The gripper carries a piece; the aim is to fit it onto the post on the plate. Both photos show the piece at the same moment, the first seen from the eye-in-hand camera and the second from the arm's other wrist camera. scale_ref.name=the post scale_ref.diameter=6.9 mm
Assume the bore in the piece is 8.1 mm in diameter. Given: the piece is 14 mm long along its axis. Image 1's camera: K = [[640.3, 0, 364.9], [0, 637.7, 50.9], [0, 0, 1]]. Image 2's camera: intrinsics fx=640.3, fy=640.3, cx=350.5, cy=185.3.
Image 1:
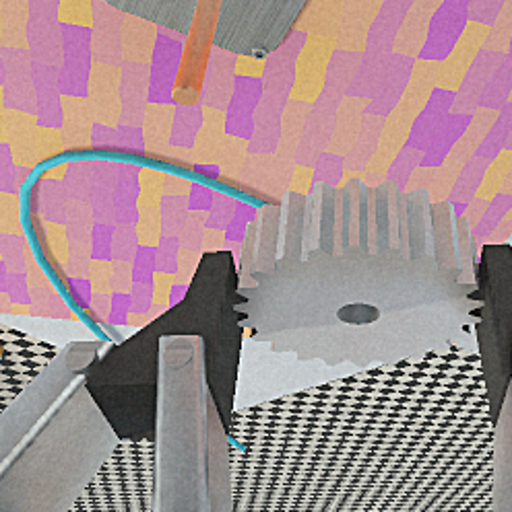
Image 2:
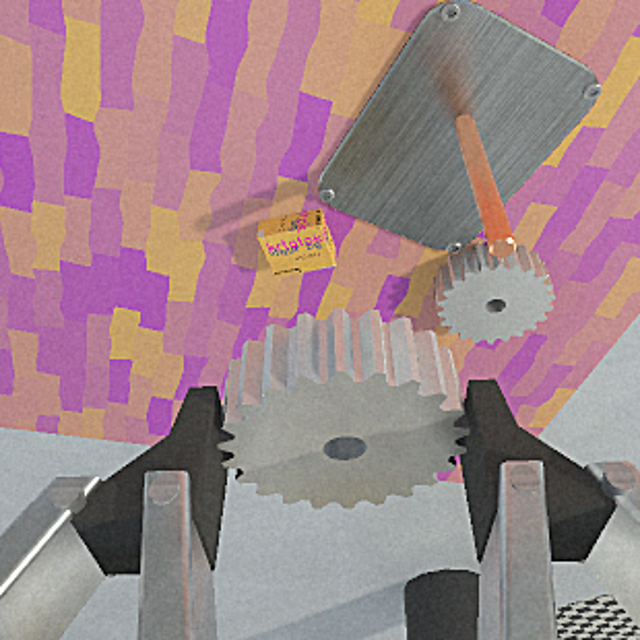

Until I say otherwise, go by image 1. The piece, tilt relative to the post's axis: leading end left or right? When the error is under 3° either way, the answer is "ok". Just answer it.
ok
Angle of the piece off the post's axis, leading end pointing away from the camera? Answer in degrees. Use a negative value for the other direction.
0
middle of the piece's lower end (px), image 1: x=358, y=248
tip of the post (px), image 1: x=184, y=97
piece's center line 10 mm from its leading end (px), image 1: x=358, y=295
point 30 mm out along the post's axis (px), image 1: x=158, y=198
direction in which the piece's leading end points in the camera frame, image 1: [0.00, -0.66, 0.75]
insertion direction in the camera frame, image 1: [-0.03, -0.66, 0.75]
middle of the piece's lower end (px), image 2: x=342, y=385
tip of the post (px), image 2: x=503, y=249
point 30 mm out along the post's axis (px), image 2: x=532, y=344
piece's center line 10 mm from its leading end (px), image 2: x=344, y=430
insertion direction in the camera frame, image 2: [-0.03, -0.61, 0.79]
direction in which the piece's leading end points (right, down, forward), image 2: [-0.05, -0.61, 0.79]
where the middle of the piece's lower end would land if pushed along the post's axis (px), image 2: x=339, y=245
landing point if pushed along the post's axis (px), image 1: x=355, y=101
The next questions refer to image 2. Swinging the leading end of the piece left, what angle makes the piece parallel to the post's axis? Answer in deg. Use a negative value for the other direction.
-1
